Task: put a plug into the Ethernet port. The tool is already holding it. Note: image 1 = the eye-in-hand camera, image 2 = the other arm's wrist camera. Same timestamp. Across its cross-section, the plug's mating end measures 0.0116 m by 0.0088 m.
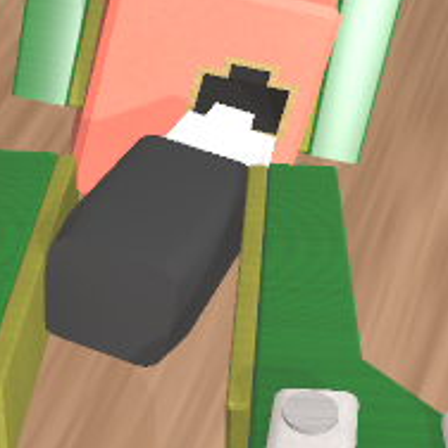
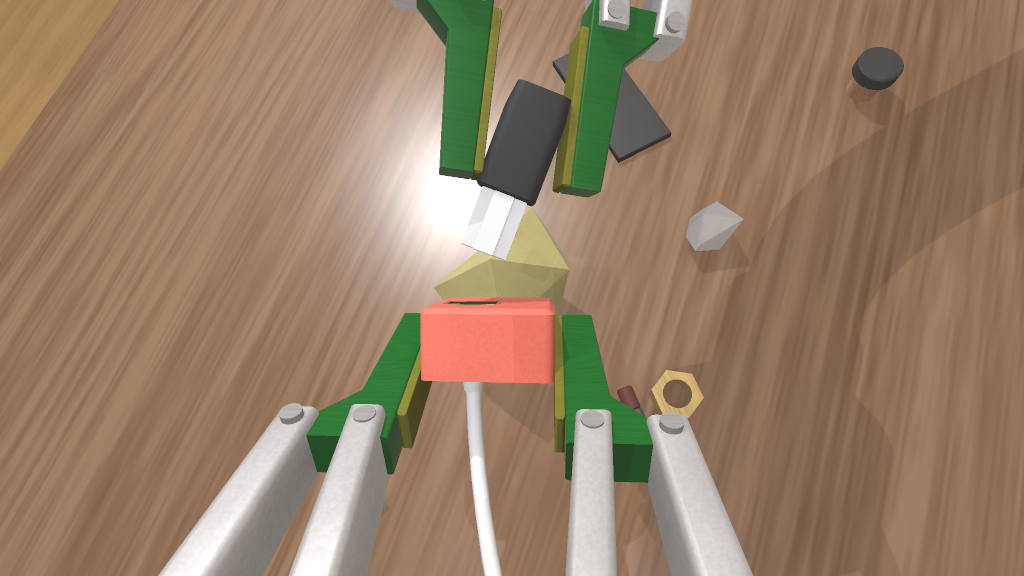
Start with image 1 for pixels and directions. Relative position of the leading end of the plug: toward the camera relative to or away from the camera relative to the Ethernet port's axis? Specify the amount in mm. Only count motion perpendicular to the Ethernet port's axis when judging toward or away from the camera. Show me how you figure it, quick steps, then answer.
Image 1: tip at (227, 146), Ethernet port at (240, 104)
Image 2: tip at (483, 251), Ethernet port at (473, 302)
Let g be the gap along the axis, d the offset away from image 1's camera, and s the offset to the right in image 1
s ≈ -2.4 mm
In image 1 it looks 5.1 mm out along the axis: 0.48 g + 0.88 d + 0.01 s = 5.1
In image 2 it looks 12.7 mm out along the axis: 1.0 g + 0.08 d - 0.02 s = 12.7
Solving: g = 12.7 mm, d = -1.1 mm
Answer: 1.1 mm toward

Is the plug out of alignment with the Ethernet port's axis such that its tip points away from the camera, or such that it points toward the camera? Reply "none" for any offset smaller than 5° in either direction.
away

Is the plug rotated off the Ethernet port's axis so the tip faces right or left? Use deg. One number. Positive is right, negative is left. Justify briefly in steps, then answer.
Tip at (227, 146)
30 mm back along its center line: (144, 253)
If it were straight, that would be at (243, 287)
The difference has a component of 93.1 px left
At about 9.46 px/mm, that's 93.1 / 9.46 = 9.8 mm
Its tail end leans asin(9.8 / 30) = 19° that way, so its tip points right
Answer: +19

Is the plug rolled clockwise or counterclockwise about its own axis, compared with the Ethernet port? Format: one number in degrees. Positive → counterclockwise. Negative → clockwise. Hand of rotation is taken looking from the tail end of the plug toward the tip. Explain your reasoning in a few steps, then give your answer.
Across its tip, its midline runs from (184, 132) to (270, 160)
Matched to the Ethernet port, that would run from (185, 130) to (269, 162)
So it's rolled about 4° counterclockwise
Answer: +4
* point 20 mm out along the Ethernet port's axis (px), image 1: (251, 181)
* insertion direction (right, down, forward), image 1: [-0.05, -0.45, 0.89]
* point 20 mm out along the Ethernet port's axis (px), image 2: (473, 223)
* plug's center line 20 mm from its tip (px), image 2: (512, 176)
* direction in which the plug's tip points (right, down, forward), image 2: [-0.36, 0.93, 0.10]
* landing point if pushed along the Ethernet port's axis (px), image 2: (483, 302)
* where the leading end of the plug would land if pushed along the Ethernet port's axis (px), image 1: (221, 99)

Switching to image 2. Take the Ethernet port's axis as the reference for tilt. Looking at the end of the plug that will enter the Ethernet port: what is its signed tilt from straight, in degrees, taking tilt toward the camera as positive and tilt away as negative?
-4°

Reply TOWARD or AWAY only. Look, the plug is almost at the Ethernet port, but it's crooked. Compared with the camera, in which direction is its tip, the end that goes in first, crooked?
AWAY
